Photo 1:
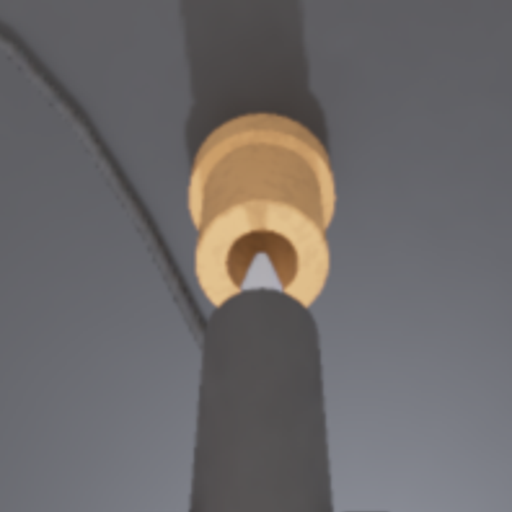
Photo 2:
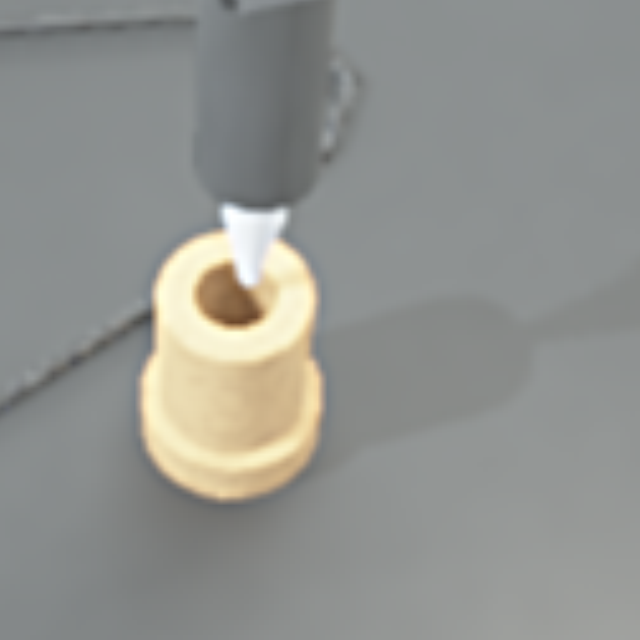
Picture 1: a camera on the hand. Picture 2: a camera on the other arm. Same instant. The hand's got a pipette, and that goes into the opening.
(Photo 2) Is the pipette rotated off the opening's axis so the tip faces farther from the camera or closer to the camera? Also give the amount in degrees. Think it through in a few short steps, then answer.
Tip at (250, 278)
30 mm back along its center line: (260, 115)
If it were straight, that would be at (258, 116)
The difference has a component of 0.8 px farther from the camera
At about 7.35 px/mm, that's 0.8 / 7.35 = 0.1 mm
Its rear end leans asin(0.1 / 30) = 0° that way
=> 0°

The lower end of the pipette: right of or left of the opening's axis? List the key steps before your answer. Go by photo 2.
Tip at (250, 278), opening at (235, 294)
Gap along the axis ≈ 2.5 mm
Pushed straight in, it lands at (250, 290)
Its miss has a component of 14.1 px right
Scale that way ≈ 8.44 px/mm
Offset = 14.1 / 8.44 = 1.7 mm
=> right

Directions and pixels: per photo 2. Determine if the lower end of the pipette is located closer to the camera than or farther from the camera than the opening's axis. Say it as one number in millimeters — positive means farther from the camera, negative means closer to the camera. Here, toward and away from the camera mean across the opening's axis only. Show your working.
Photo 2: tip at (250, 278), opening at (235, 294)
Photo 1: tip at (261, 259), opening at (262, 263)
Let g be the gap along the axis, d the offset away from photo 2's camera, and s the offset to the right in photo 2
s ≈ 1.7 mm
In photo 2 it looks 1.9 mm out along the axis: 0.57 g + 0.82 d = 1.9
In photo 1 it looks -0.1 mm across the axis (right is positive): -0.96 d + 0.27 s = -0.1
Solving: g = 2.5 mm, d = 0.6 mm
=> 0.6
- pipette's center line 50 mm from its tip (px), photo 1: (261, 481)
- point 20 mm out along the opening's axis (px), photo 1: (262, 336)
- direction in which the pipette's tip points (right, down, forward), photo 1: [-0.02, -0.21, 0.98]
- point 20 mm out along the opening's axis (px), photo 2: (239, 191)
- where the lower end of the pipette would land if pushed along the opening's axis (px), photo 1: (261, 251)
